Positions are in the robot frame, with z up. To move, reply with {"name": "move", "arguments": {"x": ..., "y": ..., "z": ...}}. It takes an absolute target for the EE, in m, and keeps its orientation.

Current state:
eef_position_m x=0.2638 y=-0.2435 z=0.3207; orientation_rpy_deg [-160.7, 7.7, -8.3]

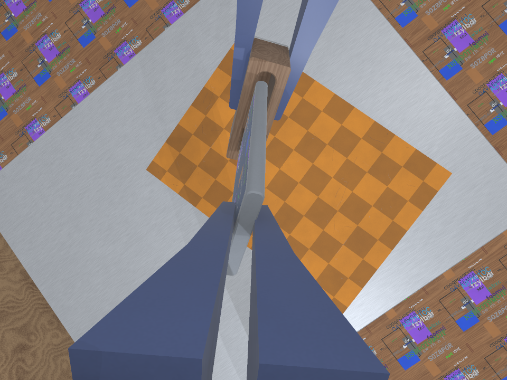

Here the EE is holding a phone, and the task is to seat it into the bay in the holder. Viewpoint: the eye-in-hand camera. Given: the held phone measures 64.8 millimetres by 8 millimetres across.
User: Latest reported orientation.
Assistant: [-160.7, 7.7, -8.3]
